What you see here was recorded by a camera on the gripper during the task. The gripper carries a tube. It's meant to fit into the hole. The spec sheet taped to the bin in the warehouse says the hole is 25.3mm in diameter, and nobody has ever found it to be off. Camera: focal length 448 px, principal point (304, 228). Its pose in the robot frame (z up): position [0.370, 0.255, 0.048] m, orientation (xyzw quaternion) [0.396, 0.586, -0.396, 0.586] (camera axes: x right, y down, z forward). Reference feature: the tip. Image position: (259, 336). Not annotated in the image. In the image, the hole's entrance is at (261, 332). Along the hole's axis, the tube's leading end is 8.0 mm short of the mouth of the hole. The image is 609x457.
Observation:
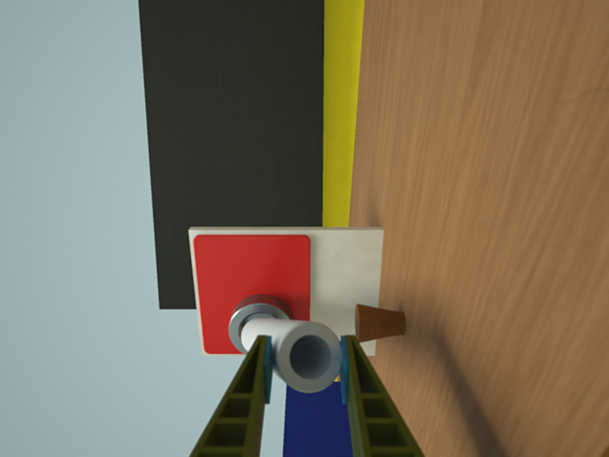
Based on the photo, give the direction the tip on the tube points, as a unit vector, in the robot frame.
[0.52, -0.82, 0.22]

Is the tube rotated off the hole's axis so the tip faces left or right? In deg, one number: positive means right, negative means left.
-7

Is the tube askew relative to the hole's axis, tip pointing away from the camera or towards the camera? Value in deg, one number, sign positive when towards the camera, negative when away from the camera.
-34

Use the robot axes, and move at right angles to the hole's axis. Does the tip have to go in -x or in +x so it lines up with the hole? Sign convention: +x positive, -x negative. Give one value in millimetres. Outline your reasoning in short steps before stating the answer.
Move right ≈ 0.7 mm, along [0.16, 0.00, -0.99]
Move away from the camera ≈ 2.5 mm, along [0.99, 0.00, 0.16]
x: 0.7 × 0.16 + 2.5 × 0.99 = 2.6 mm
Final answer: 2.6

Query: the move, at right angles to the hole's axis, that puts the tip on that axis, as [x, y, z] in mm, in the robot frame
[2.5, 0.0, -0.3]

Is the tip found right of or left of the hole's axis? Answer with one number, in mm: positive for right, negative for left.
-0.7
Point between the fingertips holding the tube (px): (306, 353)
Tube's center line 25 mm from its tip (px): (265, 338)
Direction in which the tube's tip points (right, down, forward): [-0.22, 0.18, 0.96]
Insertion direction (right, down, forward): [0.00, -0.37, 0.93]
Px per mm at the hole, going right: 1.6
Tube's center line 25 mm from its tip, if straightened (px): (255, 362)
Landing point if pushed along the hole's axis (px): (260, 328)
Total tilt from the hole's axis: 35°
